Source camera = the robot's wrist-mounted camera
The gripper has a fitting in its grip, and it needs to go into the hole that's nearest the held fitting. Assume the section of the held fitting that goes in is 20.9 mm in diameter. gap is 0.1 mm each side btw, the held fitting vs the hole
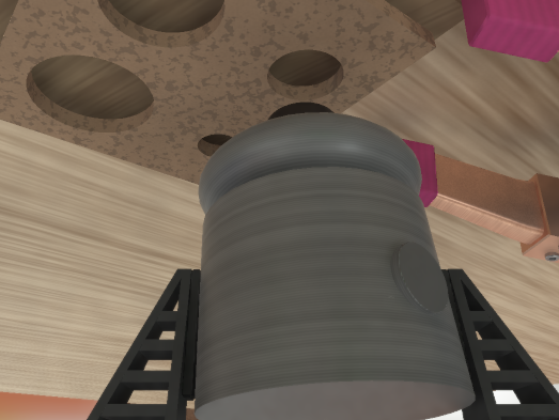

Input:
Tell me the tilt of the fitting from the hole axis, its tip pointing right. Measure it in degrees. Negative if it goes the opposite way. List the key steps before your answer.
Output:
Tip at [301, 125]
50 mm back along its center line: [322, 324]
If it were straight, that would be at [313, 328]
The difference has a component of 9.7 px right
At about 5.06 px/mm, that's 9.7 / 5.06 = 1.9 mm
Its rear end leans asin(1.9 / 50) = 2° that way, so its tip points left
So: -2
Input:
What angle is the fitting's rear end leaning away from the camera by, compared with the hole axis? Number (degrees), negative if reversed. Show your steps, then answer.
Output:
If it were straight, the fitting would be seen about 55° from end-on
It's seen about 52° from end-on
Its rear end leans 55 - 52 = 3° towards the camera, so its tip points away from the camera
So: -3
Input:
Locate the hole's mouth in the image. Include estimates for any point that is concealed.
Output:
[305, 76]
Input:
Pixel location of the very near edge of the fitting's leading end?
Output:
[299, 102]
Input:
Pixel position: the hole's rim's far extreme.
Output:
[306, 100]
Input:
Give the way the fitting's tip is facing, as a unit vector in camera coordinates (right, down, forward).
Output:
[-0.03, -0.78, 0.62]
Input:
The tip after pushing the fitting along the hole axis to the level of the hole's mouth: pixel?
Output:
[298, 77]
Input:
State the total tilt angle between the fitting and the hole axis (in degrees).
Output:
4°
